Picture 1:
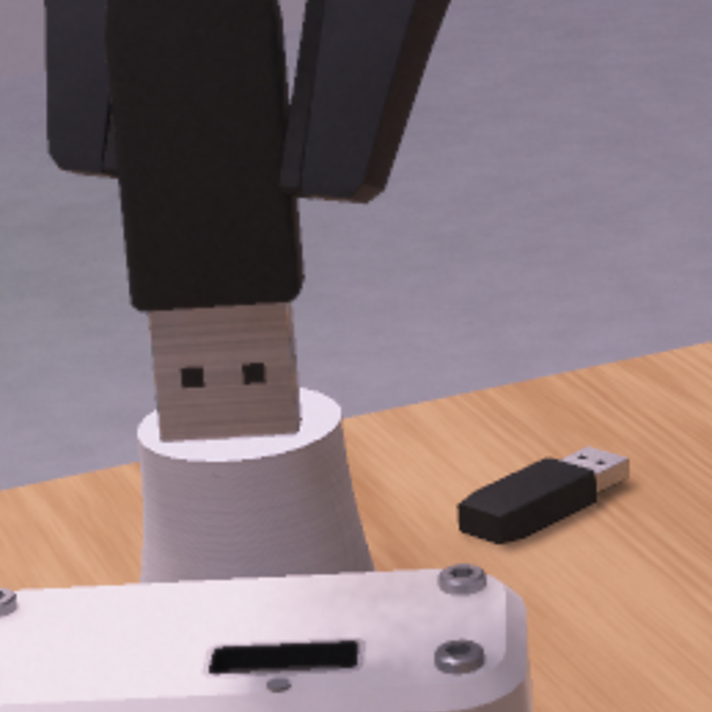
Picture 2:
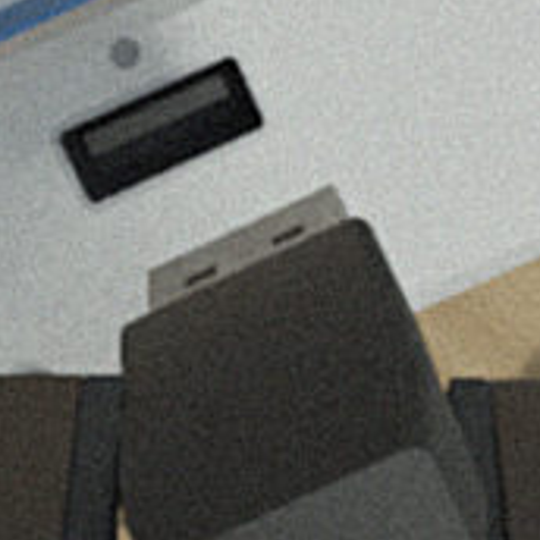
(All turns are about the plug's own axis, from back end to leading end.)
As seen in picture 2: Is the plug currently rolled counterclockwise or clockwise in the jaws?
Counterclockwise
